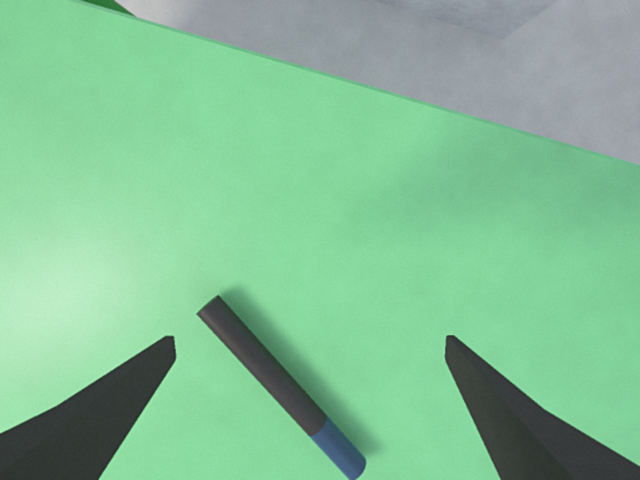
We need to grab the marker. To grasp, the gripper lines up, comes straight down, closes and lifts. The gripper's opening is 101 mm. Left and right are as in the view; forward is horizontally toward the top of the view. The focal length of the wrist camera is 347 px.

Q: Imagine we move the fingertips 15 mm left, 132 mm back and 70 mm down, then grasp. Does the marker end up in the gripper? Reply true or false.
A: false
